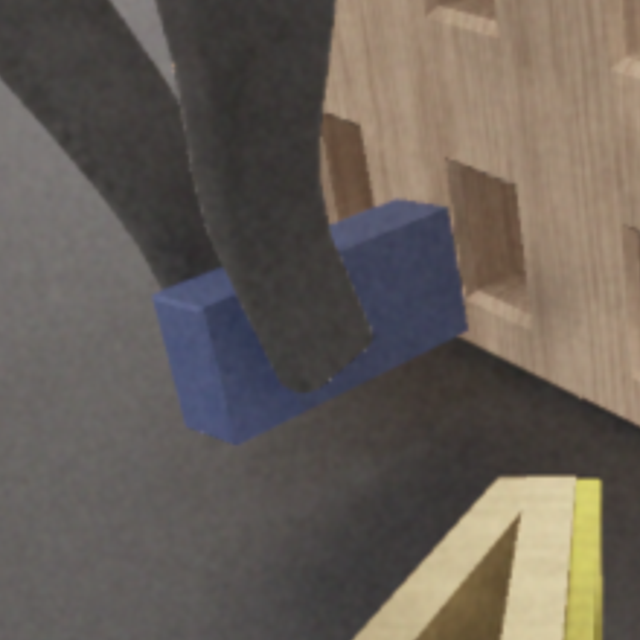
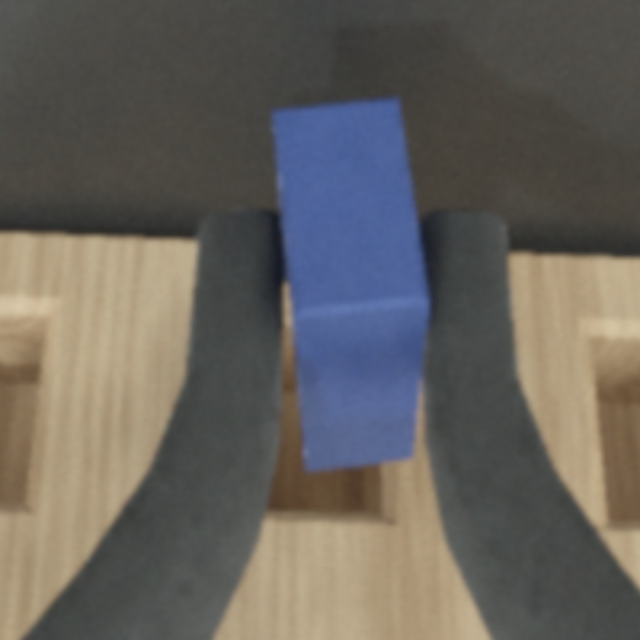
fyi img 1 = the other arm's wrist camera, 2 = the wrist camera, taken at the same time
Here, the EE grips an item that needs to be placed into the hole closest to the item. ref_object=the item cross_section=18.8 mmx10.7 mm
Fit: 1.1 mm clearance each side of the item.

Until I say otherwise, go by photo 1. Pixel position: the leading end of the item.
(435, 263)
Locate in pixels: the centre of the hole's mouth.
(489, 244)
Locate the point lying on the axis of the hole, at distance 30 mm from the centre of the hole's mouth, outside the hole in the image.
(320, 323)
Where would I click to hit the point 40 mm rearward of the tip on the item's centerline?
(204, 365)
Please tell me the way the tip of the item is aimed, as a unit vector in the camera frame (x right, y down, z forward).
[0.63, -0.38, 0.68]
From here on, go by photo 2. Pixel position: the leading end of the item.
(348, 376)
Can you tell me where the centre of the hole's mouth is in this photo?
(322, 410)
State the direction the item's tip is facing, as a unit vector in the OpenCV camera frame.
[0.00, 0.55, 0.84]
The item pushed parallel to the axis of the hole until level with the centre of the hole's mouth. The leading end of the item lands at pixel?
(341, 408)
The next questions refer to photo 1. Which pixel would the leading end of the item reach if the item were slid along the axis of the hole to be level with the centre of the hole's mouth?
(480, 242)
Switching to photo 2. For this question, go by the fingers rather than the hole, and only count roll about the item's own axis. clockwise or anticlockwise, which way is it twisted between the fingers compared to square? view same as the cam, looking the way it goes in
anticlockwise
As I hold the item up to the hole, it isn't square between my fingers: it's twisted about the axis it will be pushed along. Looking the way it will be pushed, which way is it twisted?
Counterclockwise
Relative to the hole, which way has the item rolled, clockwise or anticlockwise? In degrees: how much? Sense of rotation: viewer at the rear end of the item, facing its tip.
Anticlockwise, 7°
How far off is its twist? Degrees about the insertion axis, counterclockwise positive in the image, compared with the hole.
+7
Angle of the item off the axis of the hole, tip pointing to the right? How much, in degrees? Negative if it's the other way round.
4
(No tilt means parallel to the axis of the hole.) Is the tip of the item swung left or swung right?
It's swung right.
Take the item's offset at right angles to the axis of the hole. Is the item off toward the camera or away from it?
away
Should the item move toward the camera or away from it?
toward
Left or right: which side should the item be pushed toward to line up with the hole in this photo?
left
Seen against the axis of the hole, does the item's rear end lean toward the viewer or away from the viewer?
Toward
